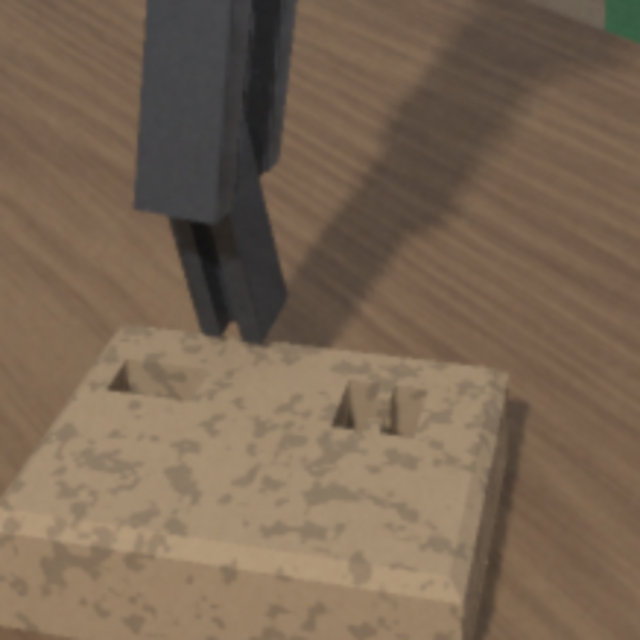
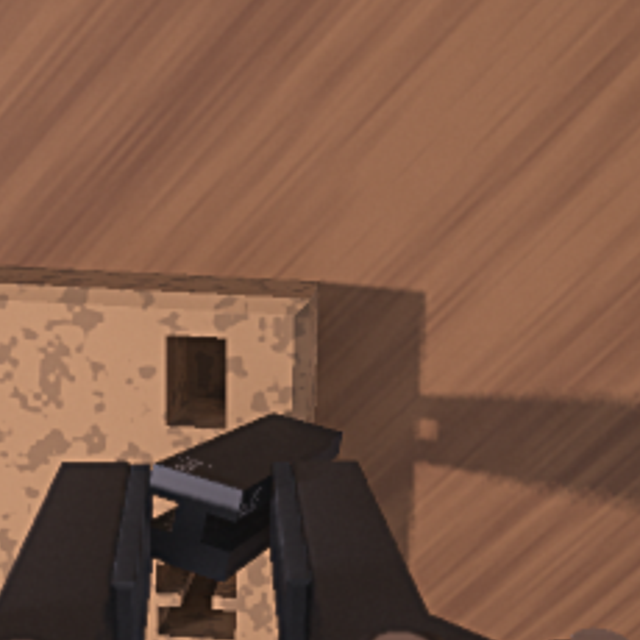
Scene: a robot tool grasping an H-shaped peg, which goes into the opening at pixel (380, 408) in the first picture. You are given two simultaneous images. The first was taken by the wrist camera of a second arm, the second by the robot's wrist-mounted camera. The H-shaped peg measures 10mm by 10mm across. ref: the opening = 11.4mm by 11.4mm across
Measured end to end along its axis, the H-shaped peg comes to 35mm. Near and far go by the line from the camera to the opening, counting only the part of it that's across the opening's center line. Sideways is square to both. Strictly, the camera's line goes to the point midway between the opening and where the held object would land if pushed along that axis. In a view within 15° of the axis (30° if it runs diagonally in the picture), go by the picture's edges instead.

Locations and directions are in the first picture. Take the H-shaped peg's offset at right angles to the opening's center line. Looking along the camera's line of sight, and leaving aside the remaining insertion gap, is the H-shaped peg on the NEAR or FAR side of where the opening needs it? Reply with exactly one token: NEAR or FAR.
FAR

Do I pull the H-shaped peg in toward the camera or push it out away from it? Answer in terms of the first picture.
Pull it in toward the camera, 19.8 mm.

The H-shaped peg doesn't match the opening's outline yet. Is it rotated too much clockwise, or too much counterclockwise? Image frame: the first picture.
It's rotated too much clockwise.

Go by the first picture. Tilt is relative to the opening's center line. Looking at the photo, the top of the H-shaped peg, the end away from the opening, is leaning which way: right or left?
left

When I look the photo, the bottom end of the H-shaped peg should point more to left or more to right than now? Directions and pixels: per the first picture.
left

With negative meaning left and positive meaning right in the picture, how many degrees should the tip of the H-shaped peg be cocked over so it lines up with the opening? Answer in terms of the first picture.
-9.2°

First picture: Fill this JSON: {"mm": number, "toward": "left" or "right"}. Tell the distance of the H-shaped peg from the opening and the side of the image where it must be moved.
{"mm": 19.0, "toward": "right"}

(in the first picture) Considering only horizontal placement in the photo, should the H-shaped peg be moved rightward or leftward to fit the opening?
It should be moved rightward.

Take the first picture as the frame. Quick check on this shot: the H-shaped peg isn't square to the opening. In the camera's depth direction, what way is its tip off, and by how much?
Away from the camera, 11.8°

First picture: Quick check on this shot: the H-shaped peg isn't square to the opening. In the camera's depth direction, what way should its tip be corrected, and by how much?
Toward the camera, 11.8°

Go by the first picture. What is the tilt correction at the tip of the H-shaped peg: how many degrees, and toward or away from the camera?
11.8° toward the camera

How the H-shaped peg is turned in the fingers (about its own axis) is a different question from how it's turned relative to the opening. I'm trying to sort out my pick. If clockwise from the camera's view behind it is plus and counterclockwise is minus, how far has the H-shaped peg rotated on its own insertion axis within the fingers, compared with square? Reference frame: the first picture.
11.7°

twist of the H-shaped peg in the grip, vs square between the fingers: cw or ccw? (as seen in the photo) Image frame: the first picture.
cw

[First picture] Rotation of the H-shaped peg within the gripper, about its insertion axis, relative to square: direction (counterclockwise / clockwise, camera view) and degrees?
clockwise, 11.7°
